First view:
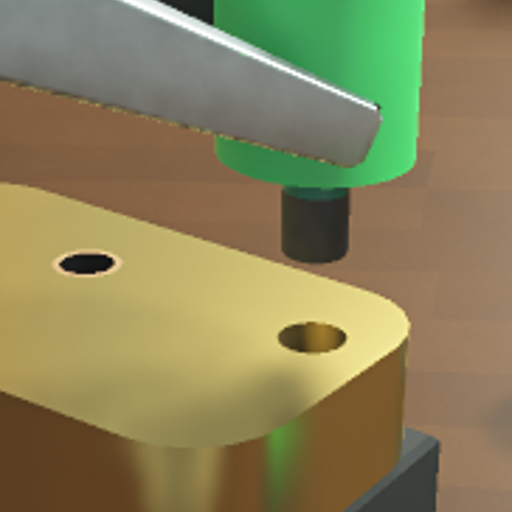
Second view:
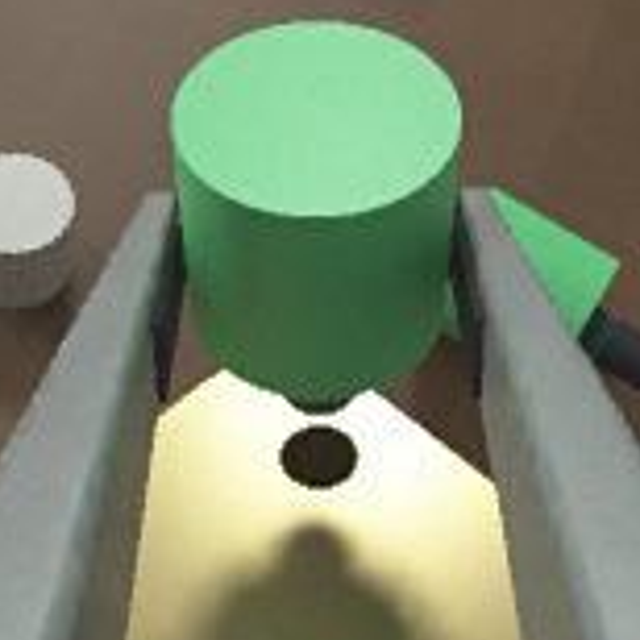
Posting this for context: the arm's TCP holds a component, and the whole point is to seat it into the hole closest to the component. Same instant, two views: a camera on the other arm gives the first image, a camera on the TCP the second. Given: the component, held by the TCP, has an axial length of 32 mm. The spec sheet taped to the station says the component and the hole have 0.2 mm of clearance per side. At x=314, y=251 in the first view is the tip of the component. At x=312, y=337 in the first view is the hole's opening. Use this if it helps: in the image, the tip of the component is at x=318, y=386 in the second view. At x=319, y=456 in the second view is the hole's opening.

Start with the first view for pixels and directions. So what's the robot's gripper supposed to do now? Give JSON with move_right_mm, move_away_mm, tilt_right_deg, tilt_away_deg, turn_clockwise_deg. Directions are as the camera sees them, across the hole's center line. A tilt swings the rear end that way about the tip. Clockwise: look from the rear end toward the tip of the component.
{"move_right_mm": 0.0, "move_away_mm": 0.0, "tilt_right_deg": 0, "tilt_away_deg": 0, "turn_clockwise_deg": 0}
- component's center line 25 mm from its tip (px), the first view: x=320, y=30
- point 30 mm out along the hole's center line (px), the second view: x=316, y=236
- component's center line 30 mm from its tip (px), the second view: x=316, y=135
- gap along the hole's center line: 10.8 mm
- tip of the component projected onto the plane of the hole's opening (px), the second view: x=319, y=456
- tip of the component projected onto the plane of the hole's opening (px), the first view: x=312, y=337
